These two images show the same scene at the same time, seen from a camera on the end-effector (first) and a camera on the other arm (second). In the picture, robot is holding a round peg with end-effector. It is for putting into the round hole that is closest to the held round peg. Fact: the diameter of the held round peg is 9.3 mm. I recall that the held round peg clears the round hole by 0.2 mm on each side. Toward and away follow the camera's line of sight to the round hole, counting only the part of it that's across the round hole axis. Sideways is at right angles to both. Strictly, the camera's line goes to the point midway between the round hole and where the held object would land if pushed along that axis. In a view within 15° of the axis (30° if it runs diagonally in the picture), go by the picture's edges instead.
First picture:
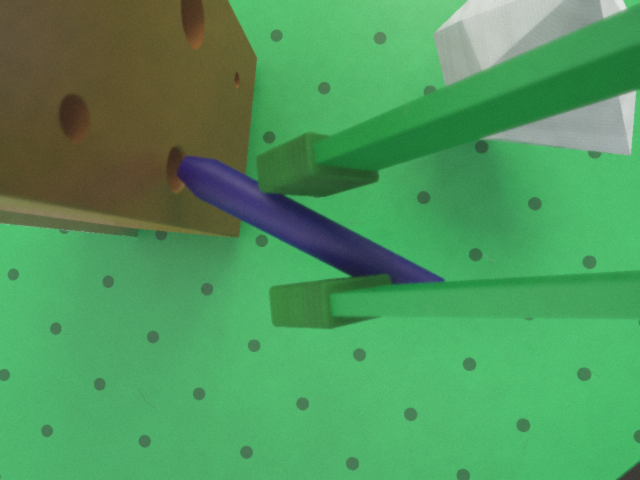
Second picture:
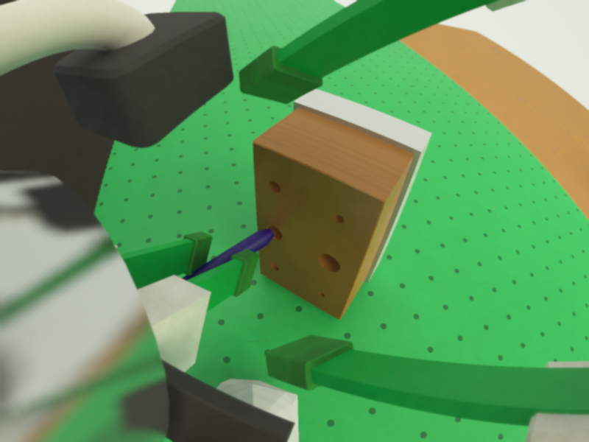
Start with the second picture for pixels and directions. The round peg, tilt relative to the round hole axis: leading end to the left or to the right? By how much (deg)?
right, 15°
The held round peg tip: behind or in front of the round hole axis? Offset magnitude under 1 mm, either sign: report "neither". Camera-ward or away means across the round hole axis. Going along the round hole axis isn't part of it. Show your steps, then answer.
The second picture: leading end at (271, 232), round hole at (274, 233)
The first picture: leading end at (183, 166), round hole at (177, 169)
Let g be the gap along the axis, d the offset away from the second picture's camera, and s the offset to the right in the second picture
s ≈ -1.5 mm
In the second picture it looks 0.7 mm out along the axis: 0.86 g + 0.51 d = 0.7
In the first picture it looks -0.7 mm across the axis (down is positive): 0.58 d - 0.82 s = -0.7
Solving: g = 2.8 mm, d = -3.3 mm
So: in front
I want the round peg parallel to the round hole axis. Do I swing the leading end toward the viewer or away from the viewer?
away
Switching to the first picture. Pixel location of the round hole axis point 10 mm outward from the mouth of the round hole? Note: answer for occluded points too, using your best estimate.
(220, 172)
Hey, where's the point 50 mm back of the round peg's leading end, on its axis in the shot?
(384, 270)
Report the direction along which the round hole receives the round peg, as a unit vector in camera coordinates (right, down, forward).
[-0.99, -0.09, 0.08]
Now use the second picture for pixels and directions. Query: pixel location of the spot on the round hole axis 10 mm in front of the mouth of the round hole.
(263, 244)
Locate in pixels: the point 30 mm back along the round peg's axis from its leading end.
(225, 261)
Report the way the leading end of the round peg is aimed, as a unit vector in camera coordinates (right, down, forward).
[0.82, -0.51, 0.27]
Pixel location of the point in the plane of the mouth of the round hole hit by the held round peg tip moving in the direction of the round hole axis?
(274, 229)
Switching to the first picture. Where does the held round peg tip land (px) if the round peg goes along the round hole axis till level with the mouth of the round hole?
(170, 165)
